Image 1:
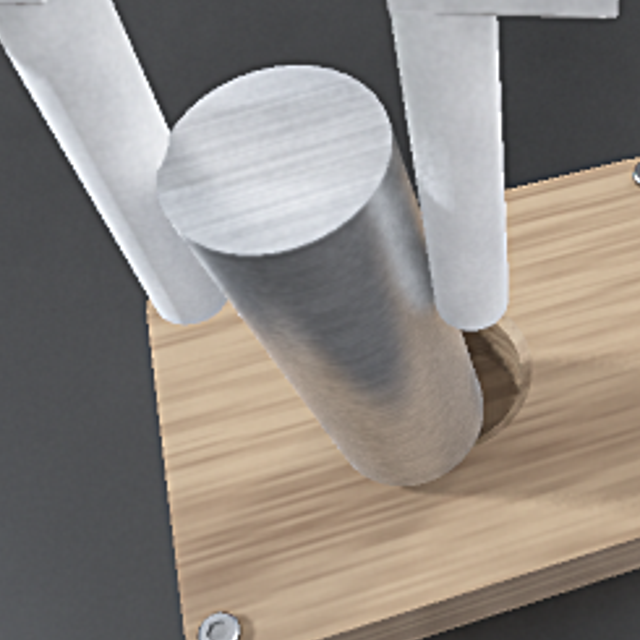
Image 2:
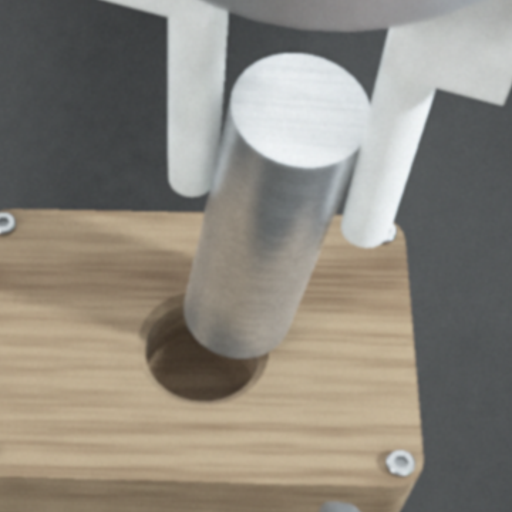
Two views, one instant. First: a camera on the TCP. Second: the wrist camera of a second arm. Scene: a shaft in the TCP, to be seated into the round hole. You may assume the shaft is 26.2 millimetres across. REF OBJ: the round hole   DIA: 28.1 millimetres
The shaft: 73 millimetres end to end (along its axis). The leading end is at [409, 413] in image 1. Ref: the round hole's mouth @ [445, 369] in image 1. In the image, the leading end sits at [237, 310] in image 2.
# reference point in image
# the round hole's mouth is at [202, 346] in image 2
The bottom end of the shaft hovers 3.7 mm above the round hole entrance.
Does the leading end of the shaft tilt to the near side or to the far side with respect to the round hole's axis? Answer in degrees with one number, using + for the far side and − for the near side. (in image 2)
1

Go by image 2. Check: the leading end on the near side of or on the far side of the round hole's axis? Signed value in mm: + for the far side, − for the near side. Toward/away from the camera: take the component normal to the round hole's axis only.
9

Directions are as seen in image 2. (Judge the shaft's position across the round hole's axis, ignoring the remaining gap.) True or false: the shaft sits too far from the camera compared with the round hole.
True

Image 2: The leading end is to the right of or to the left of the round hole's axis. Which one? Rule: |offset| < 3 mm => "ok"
right

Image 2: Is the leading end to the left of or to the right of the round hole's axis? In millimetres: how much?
7 mm right
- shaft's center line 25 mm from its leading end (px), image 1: [376, 350]
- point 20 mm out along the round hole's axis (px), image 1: [434, 318]
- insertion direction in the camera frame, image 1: [-0.02, 0.51, 0.86]
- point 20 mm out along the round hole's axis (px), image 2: [207, 301]
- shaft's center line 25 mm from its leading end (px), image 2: [255, 253]
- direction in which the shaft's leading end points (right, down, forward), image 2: [-0.06, 0.40, 0.91]
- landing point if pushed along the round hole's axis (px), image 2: [236, 318]
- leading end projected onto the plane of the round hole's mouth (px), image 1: [412, 421]

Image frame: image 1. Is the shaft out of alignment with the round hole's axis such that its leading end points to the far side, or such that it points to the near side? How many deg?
2° to the near side

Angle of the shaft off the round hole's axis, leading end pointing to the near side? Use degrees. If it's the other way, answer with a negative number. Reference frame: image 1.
2
